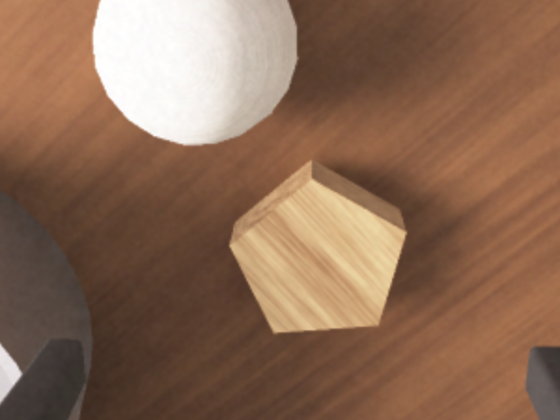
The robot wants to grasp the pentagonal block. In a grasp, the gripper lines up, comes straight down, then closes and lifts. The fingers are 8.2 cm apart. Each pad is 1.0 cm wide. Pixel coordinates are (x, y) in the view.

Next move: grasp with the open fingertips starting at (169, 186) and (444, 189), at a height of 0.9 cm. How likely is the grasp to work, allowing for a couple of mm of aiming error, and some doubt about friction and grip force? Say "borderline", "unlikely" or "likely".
unlikely
